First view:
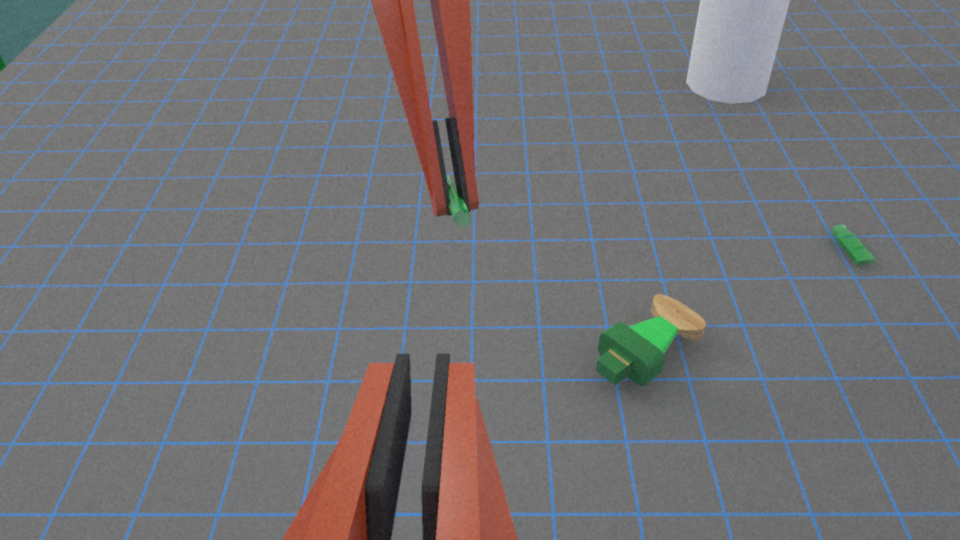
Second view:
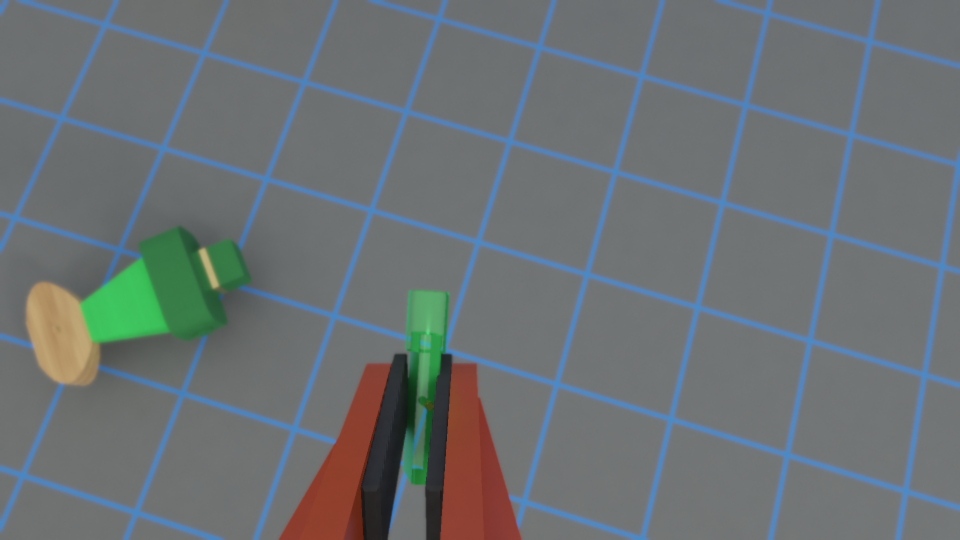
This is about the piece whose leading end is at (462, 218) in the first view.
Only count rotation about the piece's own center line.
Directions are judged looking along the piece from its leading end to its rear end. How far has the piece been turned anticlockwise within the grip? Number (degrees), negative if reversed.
14.1
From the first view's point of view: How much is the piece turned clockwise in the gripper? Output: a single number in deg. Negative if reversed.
-14.1
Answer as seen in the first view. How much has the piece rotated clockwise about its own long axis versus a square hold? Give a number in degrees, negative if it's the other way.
-14.1
